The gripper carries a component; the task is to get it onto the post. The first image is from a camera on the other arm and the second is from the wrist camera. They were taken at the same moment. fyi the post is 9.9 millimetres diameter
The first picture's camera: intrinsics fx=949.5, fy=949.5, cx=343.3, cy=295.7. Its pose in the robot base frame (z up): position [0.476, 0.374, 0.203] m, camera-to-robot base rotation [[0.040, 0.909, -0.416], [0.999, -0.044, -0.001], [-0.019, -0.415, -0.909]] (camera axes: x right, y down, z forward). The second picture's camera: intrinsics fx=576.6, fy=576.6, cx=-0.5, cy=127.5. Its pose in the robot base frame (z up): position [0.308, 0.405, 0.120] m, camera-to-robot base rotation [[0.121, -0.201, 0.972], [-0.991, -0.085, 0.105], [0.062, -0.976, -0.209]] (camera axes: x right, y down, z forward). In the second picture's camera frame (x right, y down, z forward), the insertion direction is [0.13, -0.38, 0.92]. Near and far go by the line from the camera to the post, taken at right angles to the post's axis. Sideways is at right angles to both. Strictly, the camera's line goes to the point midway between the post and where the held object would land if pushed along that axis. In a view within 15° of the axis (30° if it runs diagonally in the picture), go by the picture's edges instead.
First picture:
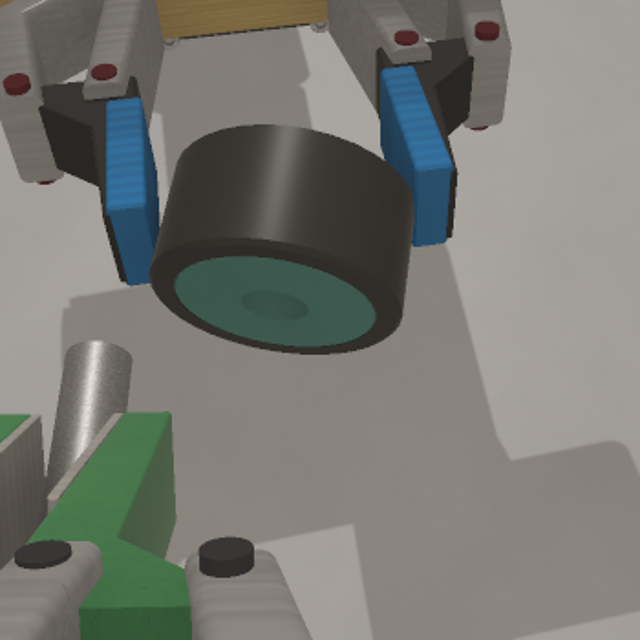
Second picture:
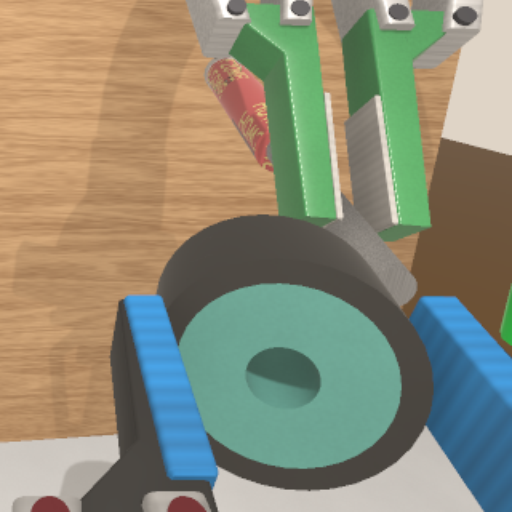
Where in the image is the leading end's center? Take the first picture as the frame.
(274, 306)
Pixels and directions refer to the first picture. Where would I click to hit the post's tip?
(99, 358)
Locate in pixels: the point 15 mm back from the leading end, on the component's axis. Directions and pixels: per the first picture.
(289, 224)
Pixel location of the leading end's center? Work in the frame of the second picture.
(264, 313)
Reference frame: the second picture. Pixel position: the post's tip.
(389, 289)
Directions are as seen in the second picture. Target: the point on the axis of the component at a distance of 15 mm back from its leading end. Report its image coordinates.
(277, 359)
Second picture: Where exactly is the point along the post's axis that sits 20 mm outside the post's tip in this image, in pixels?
(447, 364)
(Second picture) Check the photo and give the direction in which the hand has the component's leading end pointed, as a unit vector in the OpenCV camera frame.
[0.29, -0.20, 0.93]
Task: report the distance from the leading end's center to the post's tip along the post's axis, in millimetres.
10
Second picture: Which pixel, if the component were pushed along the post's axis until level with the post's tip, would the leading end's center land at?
(251, 282)
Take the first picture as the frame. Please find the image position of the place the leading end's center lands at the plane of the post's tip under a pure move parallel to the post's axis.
(274, 357)
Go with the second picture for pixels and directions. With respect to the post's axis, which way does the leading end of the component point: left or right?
right
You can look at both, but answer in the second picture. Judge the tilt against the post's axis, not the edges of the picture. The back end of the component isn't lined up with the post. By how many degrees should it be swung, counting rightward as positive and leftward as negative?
+2°
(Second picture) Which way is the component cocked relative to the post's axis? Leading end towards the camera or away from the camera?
away
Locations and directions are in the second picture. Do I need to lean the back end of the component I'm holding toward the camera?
No.
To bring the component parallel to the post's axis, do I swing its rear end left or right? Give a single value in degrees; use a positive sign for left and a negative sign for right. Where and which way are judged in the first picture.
8
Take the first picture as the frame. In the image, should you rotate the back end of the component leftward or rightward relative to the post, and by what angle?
Leftward, 8°
